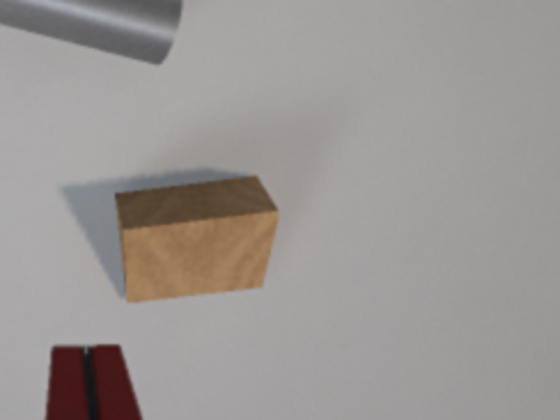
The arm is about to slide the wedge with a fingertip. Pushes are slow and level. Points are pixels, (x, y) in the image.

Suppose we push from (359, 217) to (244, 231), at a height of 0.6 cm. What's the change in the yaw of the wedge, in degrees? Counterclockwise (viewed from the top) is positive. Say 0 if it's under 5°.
0
